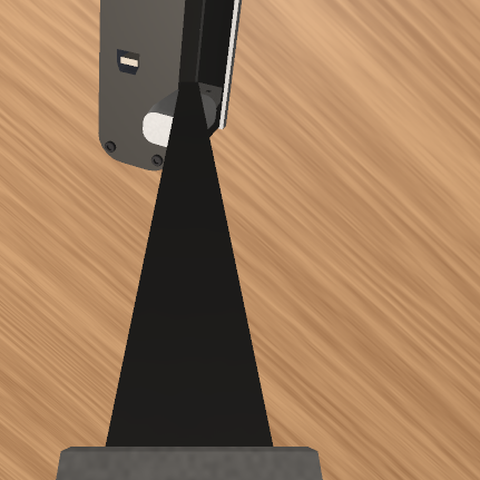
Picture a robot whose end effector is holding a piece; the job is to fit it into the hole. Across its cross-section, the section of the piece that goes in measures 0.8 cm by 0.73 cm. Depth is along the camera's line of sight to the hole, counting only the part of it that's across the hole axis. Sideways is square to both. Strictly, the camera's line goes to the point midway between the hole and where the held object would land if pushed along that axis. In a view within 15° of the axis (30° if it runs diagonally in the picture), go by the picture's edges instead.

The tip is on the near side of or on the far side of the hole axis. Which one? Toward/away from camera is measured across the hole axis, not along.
Near side

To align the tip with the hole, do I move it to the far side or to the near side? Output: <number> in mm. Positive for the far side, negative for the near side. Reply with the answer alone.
+24.6

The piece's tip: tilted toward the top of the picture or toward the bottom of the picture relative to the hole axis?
Down

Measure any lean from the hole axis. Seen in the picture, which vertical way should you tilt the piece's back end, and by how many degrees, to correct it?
Down, 2°

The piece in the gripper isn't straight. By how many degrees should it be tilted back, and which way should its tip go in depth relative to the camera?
2°, tip toward the camera
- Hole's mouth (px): (127, 62)
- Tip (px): (208, 96)
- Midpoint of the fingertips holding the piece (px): (189, 107)
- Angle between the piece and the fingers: 28°
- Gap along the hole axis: 12.1 mm
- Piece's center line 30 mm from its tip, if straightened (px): (165, 135)
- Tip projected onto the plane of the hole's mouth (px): (222, 83)
